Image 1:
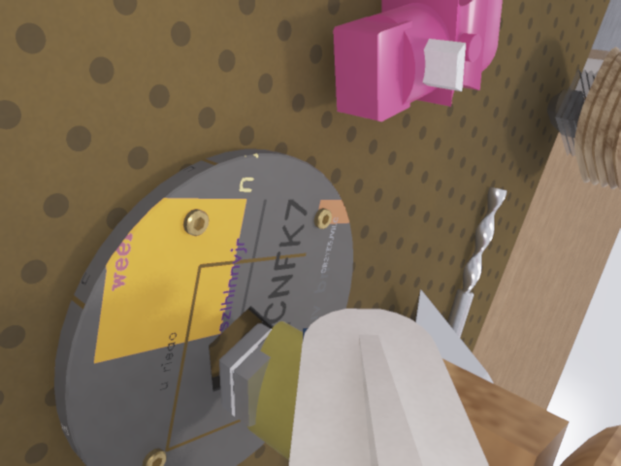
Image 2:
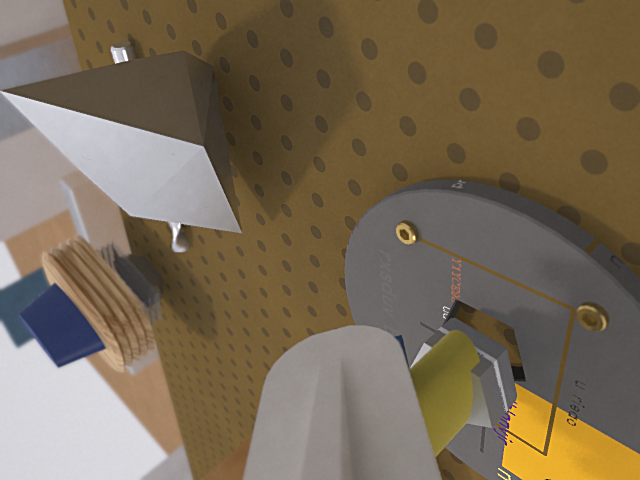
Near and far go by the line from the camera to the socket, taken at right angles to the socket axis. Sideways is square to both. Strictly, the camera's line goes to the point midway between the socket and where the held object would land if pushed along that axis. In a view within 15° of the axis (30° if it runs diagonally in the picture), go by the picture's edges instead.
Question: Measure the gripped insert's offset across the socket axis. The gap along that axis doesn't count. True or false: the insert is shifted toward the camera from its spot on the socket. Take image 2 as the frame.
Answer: True

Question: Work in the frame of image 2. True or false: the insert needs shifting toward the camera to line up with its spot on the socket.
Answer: False

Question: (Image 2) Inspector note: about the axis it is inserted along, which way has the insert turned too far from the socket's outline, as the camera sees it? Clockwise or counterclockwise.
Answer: clockwise

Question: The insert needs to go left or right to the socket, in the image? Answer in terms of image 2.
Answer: Left

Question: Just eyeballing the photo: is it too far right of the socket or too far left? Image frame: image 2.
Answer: It's too far right.
